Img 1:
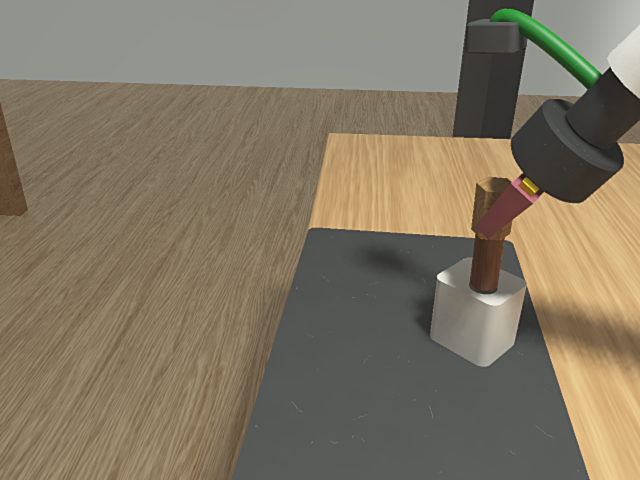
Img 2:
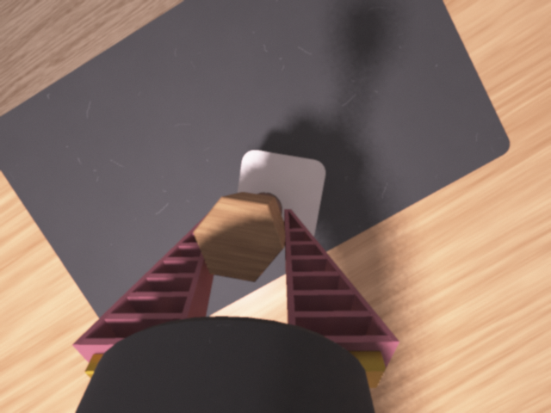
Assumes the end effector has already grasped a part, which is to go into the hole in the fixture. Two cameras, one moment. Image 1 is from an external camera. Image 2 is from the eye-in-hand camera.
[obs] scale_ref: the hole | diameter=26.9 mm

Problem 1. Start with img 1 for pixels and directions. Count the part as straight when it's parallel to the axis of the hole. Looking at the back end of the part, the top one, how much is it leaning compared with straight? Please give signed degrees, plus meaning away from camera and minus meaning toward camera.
-2°
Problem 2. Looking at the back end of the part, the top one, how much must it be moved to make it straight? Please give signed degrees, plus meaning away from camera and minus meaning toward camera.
+2°
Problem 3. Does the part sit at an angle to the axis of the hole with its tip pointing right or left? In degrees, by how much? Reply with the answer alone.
right, 2°
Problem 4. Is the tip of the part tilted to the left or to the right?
The tip is tilted to the right.
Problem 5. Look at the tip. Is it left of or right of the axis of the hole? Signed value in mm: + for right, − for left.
0.0
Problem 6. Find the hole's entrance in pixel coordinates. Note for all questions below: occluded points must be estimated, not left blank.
[483, 286]
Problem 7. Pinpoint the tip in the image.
[483, 284]
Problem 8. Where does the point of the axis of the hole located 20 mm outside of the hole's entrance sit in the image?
[486, 268]
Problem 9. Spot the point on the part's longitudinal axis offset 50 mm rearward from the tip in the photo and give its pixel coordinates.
[489, 239]
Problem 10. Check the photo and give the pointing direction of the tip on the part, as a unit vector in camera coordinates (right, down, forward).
[0.03, 0.86, 0.51]
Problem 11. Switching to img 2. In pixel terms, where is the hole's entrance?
[264, 209]
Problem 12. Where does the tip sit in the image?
[264, 210]
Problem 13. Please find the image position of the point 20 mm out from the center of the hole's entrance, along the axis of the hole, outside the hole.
[263, 213]
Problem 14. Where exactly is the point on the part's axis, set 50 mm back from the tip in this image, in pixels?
[256, 219]
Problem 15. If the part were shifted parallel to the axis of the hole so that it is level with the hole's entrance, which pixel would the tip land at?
[264, 209]
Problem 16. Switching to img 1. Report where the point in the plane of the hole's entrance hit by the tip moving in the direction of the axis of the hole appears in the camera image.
[483, 286]
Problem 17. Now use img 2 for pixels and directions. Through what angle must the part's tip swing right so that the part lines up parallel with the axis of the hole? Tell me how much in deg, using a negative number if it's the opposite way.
-3
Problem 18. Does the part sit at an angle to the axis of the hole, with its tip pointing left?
no
